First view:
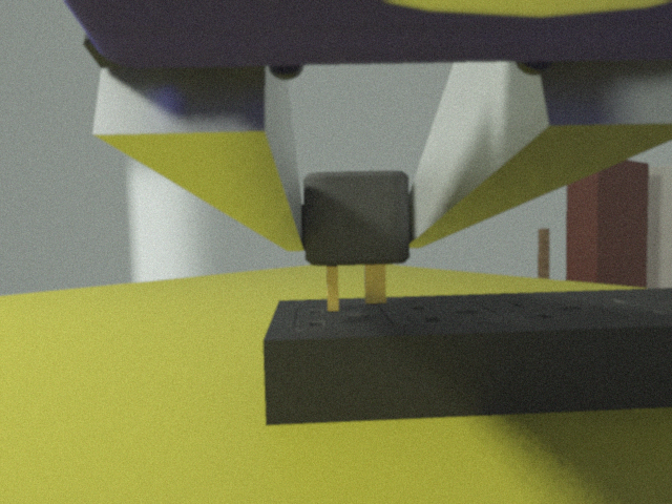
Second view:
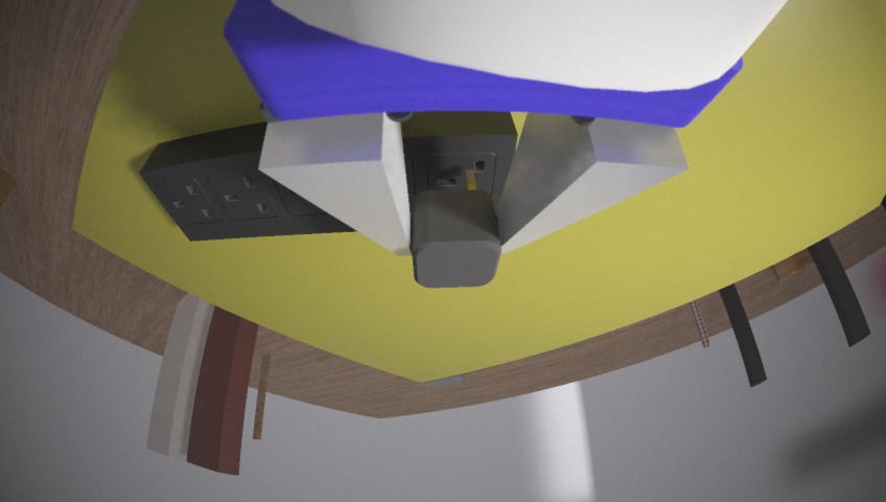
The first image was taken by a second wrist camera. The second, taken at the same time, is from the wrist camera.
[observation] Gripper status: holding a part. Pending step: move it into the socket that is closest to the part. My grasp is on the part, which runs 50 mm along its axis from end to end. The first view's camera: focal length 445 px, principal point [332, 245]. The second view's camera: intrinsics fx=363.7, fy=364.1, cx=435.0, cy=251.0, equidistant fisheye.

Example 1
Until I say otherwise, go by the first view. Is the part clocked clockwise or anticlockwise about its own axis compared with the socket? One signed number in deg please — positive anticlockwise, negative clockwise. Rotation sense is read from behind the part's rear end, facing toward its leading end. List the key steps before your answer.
Across its leading end, its midline runs from [327, 304] to [385, 303]
Matched to the socket, that would run from [327, 305] to [385, 303]
So it's rolled about 1° clockwise
Answer: -1
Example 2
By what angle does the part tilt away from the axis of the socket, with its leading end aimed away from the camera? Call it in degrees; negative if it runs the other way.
0
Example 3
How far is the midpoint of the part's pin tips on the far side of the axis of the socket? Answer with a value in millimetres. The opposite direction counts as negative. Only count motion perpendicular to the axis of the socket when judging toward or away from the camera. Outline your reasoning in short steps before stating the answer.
The first view: leading end at [356, 304], socket at [340, 316]
The second view: leading end at [449, 188], socket at [460, 182]
Let g be the gap along the axis, d the offset away from the first view's camera, and s the offset to the right in the first view
s ≈ 6.3 mm
In the first view it looks 4.6 mm out along the axis: 0.98 g + 0.22 d = 4.6
In the second view it looks 2.9 mm out along the axis: 0.7 g + 0.7 d - 0.14 s = 2.9
Solving: g = 4.5 mm, d = 0.9 mm
Answer: 0.9
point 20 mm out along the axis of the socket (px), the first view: [339, 265]
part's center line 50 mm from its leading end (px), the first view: [353, 176]
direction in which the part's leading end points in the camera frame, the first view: [0.02, 1.00, 0.06]
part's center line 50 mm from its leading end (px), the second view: [456, 268]
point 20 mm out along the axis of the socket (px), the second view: [464, 209]
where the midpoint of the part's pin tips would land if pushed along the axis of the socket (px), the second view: [449, 183]
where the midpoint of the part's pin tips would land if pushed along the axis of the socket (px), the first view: [356, 315]
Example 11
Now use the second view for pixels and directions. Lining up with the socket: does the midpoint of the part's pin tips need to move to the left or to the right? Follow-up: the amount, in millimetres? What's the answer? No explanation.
right, 6.3 mm
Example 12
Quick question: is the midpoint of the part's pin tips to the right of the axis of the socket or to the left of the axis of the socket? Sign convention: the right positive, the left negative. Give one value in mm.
-6.3
